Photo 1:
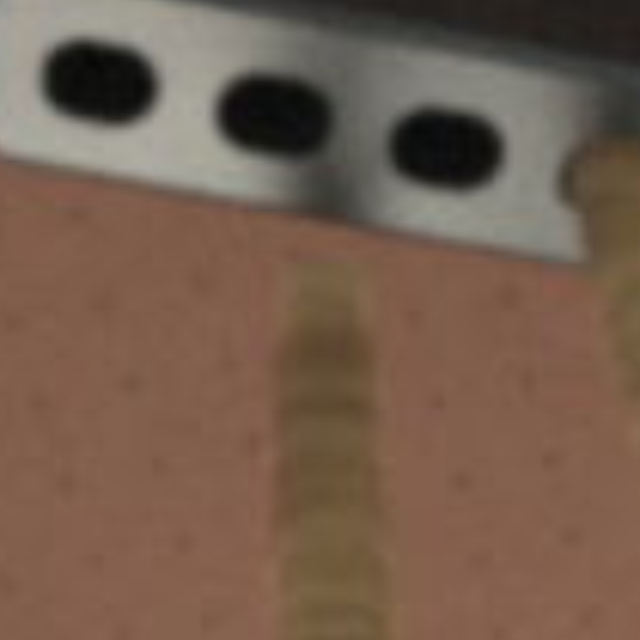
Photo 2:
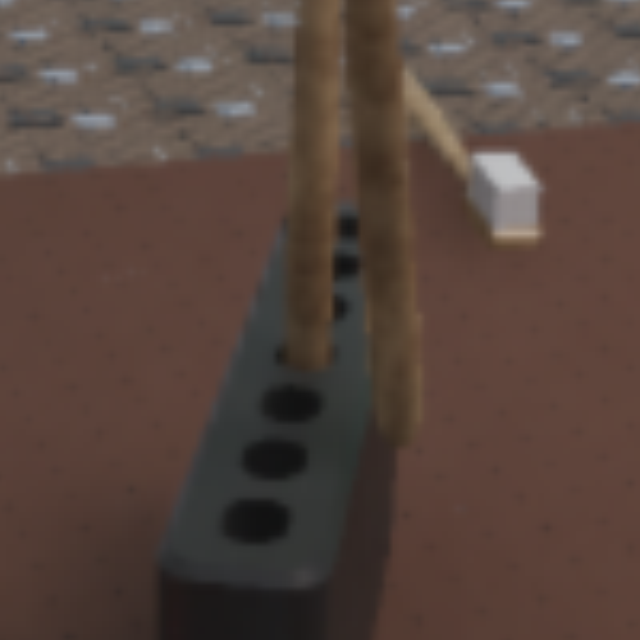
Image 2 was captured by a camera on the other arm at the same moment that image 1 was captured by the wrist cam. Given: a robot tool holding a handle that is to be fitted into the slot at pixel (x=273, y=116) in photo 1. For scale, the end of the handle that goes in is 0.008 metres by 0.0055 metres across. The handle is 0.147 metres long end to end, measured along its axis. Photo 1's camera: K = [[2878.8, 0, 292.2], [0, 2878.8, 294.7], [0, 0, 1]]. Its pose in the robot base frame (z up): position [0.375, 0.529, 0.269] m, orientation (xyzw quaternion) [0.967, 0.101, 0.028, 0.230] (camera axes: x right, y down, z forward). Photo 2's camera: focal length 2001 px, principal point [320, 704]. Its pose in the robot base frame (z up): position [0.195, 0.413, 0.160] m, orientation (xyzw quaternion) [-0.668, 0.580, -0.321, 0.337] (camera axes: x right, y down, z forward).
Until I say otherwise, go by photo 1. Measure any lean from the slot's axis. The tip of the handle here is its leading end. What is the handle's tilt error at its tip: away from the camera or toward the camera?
The tip is off by 7° away from the camera.

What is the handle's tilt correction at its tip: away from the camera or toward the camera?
The tip needs 7° toward the camera.

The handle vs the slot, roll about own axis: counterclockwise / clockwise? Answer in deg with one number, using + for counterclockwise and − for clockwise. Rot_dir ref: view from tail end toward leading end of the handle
13

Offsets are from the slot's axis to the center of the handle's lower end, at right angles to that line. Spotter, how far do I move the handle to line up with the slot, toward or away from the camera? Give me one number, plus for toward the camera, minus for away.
+15 mm
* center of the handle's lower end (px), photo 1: [324, 281]
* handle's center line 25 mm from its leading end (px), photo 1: [327, 392]
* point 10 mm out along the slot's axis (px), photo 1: [274, 167]
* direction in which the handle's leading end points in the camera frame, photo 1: [0.00, -0.34, 0.94]
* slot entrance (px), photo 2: [274, 459]
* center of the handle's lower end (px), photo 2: [399, 438]
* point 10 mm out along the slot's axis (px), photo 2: [276, 377]
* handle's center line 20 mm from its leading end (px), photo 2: [388, 275]
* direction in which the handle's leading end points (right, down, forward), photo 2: [0.09, 0.81, 0.58]
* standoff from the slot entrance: 0 mm
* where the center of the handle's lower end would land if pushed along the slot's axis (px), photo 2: [399, 440]
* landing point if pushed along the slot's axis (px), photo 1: [324, 279]

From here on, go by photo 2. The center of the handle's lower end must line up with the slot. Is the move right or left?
left

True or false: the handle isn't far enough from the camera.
False

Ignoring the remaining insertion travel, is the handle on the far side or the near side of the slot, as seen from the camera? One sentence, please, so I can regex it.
It is on the far side.

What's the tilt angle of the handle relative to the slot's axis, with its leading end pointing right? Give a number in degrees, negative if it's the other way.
7

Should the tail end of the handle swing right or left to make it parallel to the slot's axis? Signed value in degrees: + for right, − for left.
7
